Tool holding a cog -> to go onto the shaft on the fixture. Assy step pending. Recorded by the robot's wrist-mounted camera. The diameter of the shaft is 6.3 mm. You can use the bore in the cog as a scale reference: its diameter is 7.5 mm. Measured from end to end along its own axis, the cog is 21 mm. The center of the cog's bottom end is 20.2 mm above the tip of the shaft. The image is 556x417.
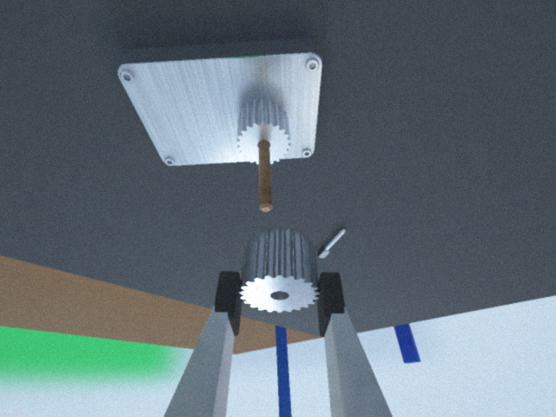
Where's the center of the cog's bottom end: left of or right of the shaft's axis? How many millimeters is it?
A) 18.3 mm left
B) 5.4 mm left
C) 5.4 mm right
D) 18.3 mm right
C

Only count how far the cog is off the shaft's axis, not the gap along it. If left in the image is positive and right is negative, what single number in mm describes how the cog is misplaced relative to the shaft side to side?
-5.4 mm

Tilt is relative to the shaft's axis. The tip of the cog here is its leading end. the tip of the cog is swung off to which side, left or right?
right

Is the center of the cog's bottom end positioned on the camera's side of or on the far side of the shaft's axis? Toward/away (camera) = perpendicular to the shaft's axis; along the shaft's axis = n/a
far side

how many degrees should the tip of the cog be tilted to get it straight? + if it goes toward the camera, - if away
+8°

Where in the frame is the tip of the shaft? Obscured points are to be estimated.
[265, 209]

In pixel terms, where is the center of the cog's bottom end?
[279, 249]

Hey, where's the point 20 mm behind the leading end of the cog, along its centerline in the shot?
[279, 292]

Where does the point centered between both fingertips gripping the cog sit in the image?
[279, 282]

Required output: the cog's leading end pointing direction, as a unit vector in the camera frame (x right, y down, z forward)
[0.01, -0.73, 0.68]

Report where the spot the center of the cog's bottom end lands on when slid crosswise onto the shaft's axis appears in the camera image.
[267, 247]

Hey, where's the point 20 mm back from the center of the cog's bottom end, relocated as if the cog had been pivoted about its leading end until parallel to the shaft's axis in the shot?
[282, 295]

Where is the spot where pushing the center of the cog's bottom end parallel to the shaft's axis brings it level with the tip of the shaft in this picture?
[277, 211]
